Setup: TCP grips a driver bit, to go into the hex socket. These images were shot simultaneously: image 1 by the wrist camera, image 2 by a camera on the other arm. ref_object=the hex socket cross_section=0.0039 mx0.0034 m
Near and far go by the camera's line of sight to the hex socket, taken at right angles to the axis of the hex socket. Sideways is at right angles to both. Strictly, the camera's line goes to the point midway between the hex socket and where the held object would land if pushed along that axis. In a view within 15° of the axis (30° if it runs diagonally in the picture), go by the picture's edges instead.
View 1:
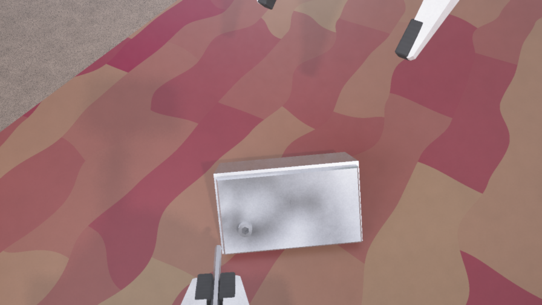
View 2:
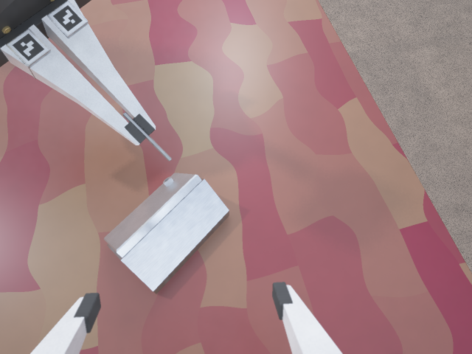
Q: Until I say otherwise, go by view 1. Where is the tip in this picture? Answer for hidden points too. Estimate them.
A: [218, 247]
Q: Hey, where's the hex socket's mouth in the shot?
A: [245, 230]
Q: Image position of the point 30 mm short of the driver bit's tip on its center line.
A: [216, 288]
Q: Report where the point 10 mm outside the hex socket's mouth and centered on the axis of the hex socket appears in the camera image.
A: [244, 238]
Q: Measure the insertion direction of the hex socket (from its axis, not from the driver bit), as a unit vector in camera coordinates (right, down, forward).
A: [-0.03, -0.15, 0.99]
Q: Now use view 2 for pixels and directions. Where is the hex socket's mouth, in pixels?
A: [166, 179]
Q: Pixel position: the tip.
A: [170, 160]
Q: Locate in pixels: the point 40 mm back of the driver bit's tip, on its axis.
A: [129, 119]
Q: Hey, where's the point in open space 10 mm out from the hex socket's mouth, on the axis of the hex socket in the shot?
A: [157, 169]
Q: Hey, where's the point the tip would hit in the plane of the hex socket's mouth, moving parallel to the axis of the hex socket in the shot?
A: [177, 168]
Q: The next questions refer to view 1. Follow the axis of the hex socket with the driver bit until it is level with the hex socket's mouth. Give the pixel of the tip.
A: [220, 240]
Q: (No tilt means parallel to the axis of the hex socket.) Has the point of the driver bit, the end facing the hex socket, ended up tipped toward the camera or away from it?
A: Toward the camera
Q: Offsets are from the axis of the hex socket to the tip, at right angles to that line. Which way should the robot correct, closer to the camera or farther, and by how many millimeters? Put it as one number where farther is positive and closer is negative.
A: -7.3 mm
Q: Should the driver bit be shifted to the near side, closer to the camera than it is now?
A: Yes
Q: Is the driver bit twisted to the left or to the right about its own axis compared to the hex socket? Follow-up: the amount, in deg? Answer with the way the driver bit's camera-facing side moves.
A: Unclear from this view: probably between 53.0° left and 14.0° left. A closer look or another angle would help.
